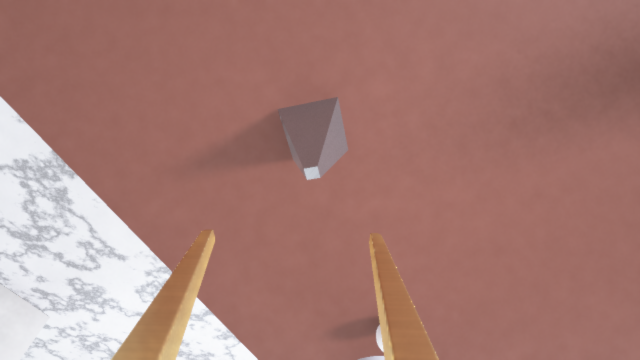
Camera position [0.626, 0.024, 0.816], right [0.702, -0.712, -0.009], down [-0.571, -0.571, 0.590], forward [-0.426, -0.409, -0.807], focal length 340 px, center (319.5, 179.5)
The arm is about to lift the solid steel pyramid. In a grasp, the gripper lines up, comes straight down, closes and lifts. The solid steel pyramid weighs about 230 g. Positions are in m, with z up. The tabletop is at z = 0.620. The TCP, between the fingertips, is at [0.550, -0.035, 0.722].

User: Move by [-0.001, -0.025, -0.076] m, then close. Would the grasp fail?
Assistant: Yes.
